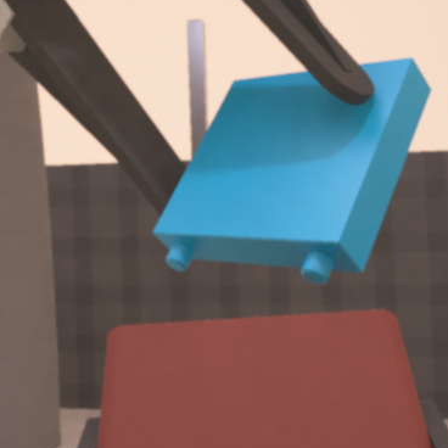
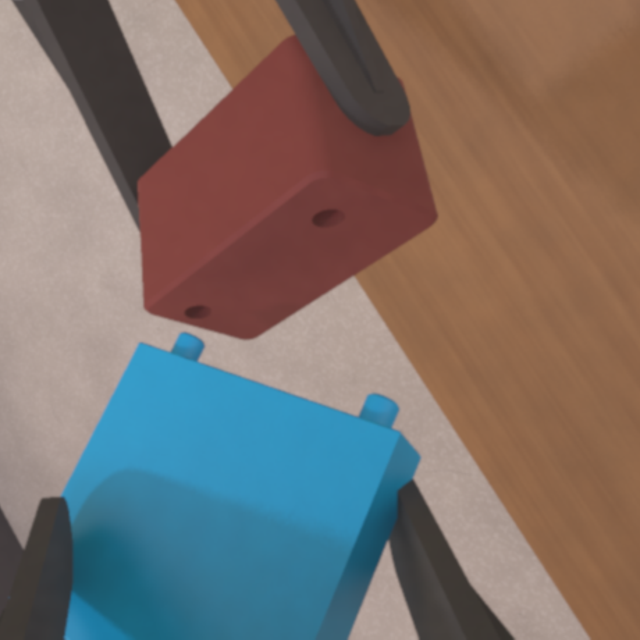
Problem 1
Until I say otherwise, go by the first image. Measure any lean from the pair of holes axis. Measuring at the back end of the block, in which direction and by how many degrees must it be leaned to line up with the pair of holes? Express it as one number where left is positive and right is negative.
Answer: +27°
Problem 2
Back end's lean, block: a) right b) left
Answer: a
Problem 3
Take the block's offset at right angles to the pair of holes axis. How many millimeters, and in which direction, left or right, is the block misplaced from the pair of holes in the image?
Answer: 3.7 mm, left
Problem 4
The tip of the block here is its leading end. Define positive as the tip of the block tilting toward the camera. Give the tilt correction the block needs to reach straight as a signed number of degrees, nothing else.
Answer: 19
